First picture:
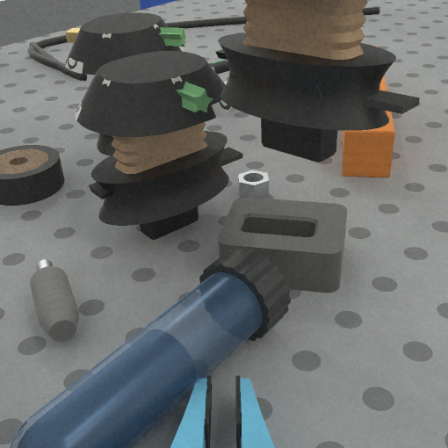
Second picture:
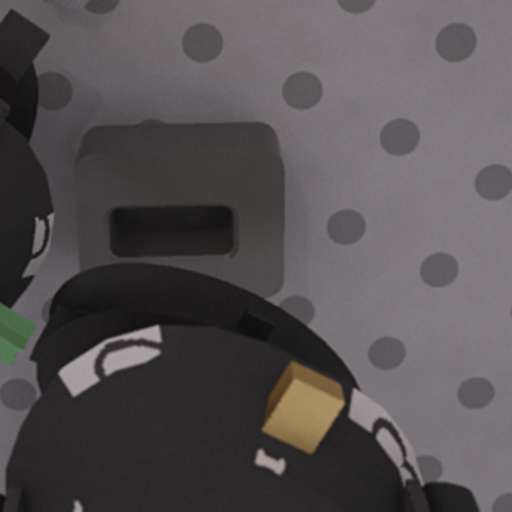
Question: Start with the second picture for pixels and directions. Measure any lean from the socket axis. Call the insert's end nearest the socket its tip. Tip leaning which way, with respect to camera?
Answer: Away from the camera.

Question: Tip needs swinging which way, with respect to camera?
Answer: Toward the camera.

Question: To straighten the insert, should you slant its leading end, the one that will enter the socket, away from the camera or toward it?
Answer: toward

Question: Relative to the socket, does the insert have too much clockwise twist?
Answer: Yes.

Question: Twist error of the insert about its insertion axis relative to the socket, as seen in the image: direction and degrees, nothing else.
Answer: clockwise 29°

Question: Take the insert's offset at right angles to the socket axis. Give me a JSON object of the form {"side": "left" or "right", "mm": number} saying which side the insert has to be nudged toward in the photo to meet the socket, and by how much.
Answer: {"side": "left", "mm": 7}

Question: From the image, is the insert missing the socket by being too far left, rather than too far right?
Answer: No

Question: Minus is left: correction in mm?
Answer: -7 mm

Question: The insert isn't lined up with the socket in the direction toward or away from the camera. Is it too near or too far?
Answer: Too far
